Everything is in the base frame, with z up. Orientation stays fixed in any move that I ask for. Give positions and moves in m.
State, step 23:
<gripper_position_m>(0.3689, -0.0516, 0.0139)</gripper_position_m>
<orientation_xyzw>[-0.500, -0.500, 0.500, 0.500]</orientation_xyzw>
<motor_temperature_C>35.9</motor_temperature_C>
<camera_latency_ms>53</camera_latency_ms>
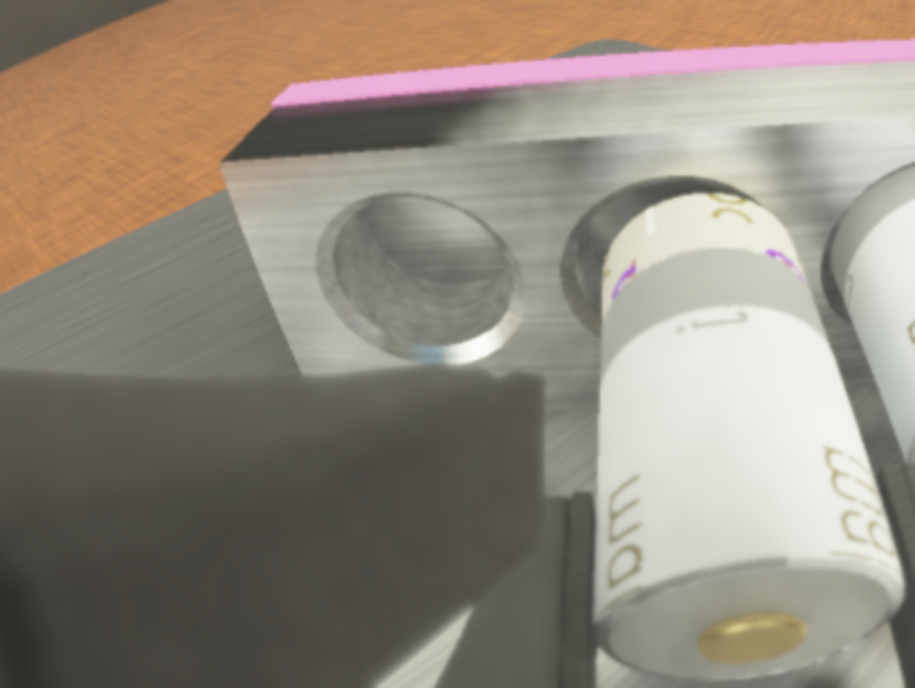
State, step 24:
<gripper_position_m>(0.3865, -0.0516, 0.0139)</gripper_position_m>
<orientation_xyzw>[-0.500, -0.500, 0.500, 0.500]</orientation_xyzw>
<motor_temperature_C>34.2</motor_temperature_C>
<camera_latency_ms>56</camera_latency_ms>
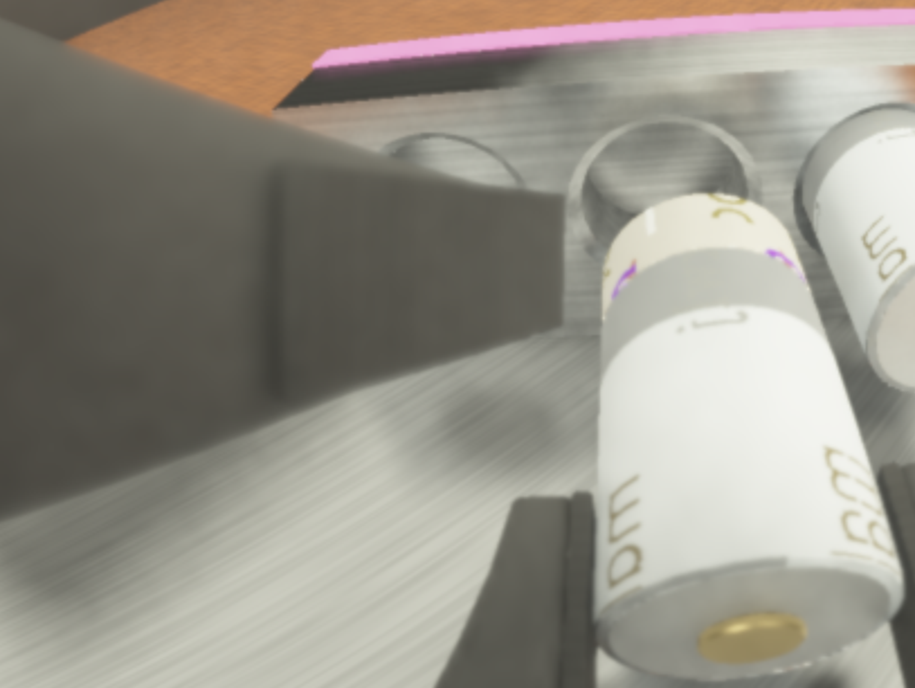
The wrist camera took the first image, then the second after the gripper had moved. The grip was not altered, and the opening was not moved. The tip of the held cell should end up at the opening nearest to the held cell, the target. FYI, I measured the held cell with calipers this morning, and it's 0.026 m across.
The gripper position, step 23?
(0.3689, -0.0516, 0.0139)

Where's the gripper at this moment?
(0.3865, -0.0516, 0.0139)

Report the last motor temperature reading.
34.2 C
